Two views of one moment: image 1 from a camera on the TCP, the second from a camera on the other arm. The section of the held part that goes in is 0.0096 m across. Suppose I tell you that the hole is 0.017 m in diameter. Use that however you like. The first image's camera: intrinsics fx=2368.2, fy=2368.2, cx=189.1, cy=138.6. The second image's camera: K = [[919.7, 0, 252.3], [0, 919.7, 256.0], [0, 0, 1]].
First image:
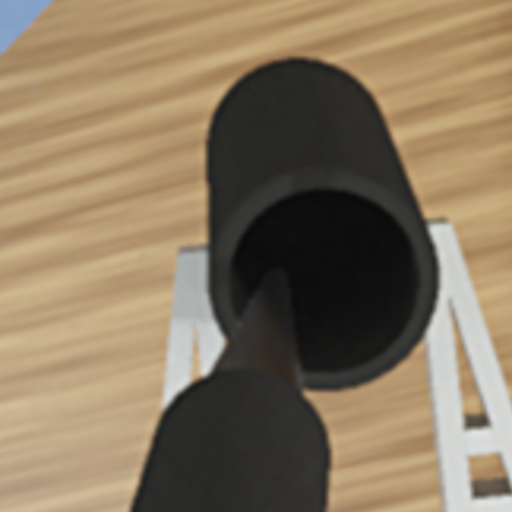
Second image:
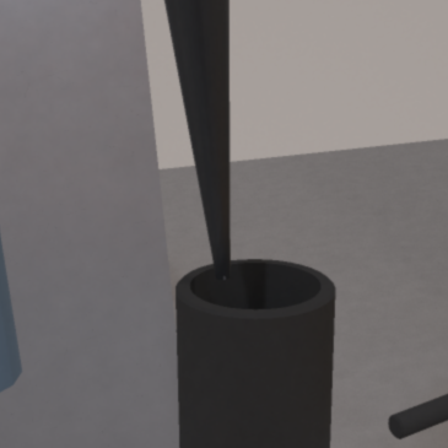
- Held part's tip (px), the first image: (276, 278)
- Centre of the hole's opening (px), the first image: (324, 281)
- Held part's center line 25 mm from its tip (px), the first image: (259, 360)
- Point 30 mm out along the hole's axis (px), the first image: (344, 382)
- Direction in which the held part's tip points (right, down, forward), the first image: [0.09, -0.20, 0.98]
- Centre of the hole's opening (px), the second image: (255, 284)
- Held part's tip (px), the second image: (223, 277)
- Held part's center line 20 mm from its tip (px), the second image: (208, 125)
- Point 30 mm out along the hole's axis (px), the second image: (256, 48)
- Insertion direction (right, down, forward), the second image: [0.00, 0.94, 0.33]
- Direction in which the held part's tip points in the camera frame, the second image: [0.08, 0.94, 0.32]
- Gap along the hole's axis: 0.6 mm
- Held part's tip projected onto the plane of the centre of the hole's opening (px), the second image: (223, 281)
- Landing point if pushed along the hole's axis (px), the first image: (275, 276)

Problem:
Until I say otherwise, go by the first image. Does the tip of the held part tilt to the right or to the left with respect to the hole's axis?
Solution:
Right

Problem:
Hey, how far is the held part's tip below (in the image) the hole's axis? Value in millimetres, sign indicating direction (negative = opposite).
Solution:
-0.4

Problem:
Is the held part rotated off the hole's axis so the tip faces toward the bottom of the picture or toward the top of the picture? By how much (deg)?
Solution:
0°
